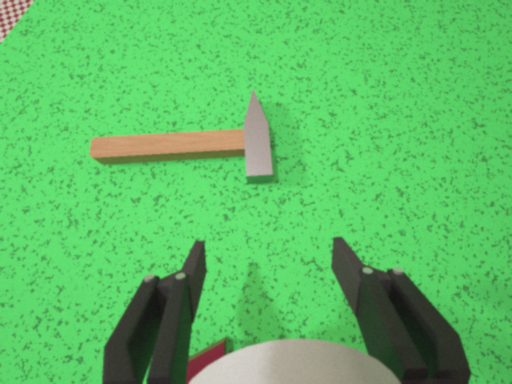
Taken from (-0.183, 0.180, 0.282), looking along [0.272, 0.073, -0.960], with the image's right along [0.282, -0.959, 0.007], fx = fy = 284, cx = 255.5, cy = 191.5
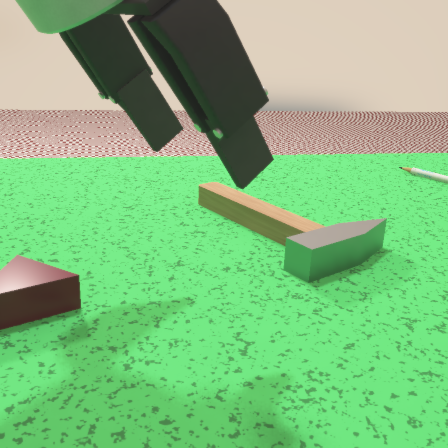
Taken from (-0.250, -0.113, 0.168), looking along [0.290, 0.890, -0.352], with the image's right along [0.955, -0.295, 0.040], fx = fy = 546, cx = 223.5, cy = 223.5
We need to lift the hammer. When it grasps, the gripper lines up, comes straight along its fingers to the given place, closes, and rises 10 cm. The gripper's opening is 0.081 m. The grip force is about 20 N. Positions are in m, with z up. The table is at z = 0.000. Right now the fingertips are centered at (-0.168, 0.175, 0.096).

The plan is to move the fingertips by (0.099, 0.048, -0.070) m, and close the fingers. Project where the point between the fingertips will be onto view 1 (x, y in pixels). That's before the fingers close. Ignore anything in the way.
(245, 147)

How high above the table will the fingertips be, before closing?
0.026 m

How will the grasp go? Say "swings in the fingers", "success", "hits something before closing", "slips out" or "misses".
success

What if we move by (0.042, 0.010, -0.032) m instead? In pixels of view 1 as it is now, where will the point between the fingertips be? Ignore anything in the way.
(269, 202)

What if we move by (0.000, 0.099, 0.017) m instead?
(113, 205)

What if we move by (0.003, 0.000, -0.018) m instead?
(268, 251)

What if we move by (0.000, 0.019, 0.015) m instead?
(239, 243)
